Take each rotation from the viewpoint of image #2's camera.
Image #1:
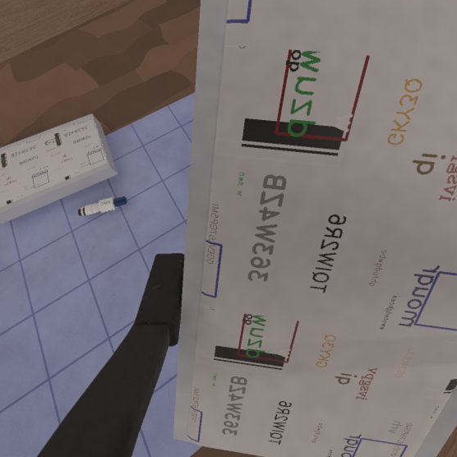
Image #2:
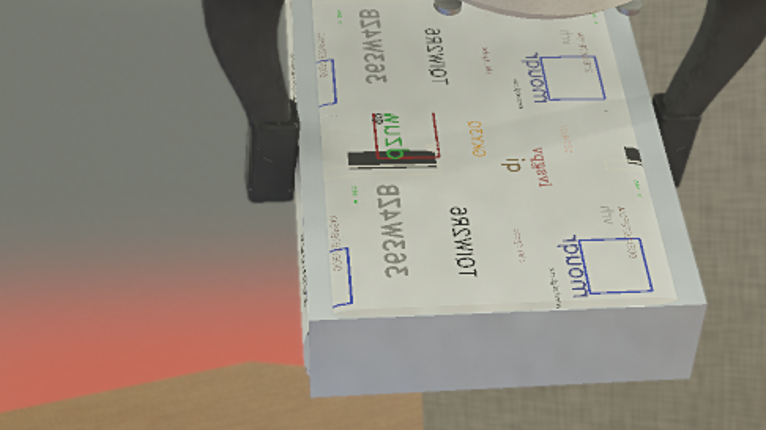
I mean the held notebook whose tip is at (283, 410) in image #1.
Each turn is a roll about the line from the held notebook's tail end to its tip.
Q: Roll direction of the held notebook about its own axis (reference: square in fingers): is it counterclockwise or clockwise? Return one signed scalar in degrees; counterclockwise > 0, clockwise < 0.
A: +5
